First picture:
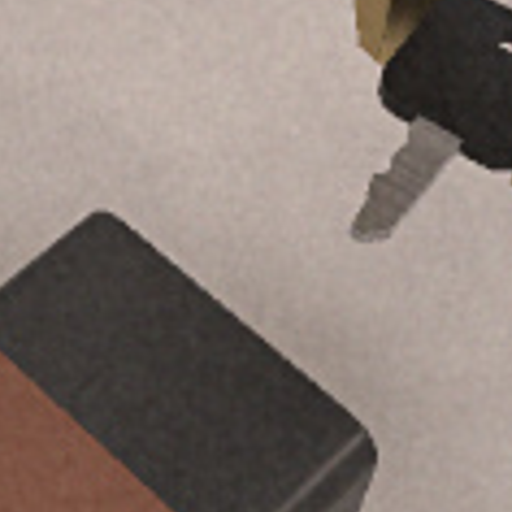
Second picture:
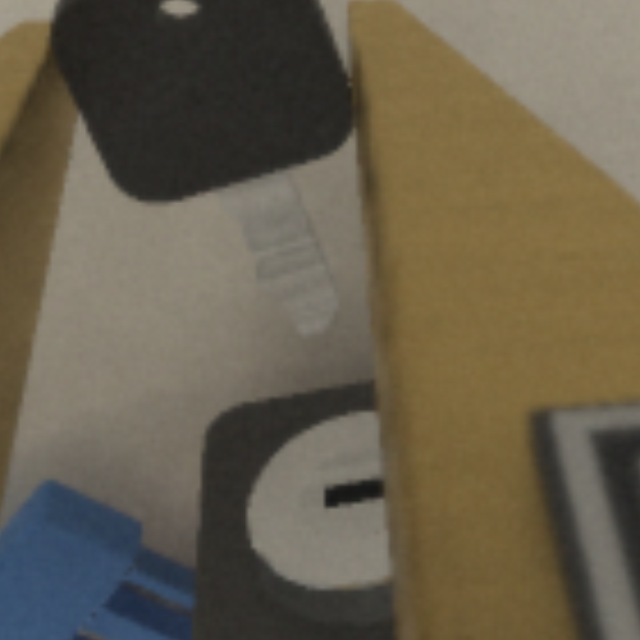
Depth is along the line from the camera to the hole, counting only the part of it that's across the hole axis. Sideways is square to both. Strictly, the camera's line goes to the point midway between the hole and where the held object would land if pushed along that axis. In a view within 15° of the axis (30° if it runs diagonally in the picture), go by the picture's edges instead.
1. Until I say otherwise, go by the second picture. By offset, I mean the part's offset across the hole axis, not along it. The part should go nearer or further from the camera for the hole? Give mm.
Further, 3.7 mm.

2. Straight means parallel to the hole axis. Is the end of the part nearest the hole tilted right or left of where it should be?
right

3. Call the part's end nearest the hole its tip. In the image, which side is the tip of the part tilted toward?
Right

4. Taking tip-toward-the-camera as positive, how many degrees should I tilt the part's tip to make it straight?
2 degrees

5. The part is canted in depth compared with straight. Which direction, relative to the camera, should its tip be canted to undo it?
Toward the camera

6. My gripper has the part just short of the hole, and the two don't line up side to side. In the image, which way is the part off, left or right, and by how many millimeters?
Left, 0.8 mm
